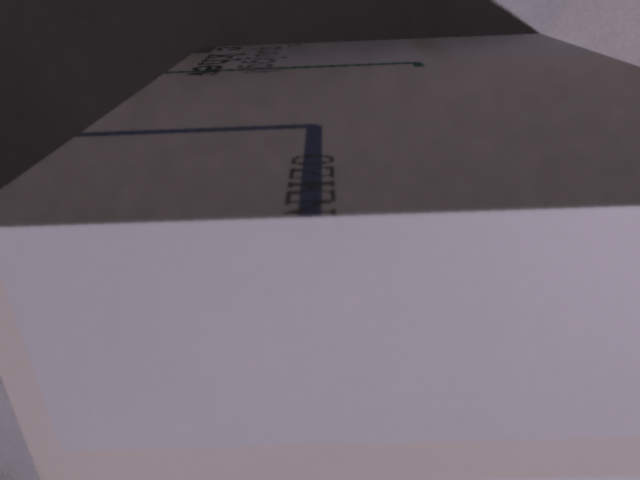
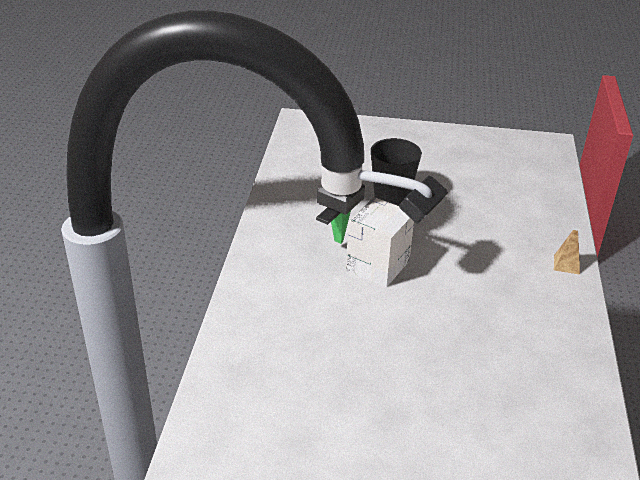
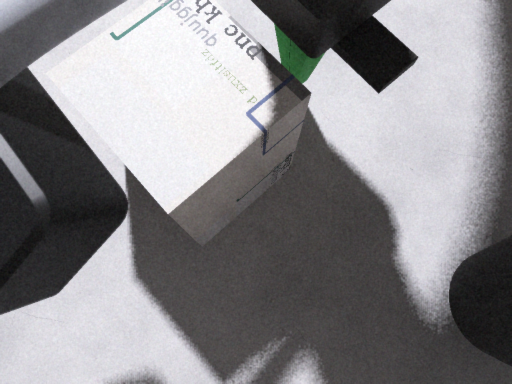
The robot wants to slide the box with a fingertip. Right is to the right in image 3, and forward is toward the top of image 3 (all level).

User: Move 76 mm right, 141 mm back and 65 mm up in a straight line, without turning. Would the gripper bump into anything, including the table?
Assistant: Yes.
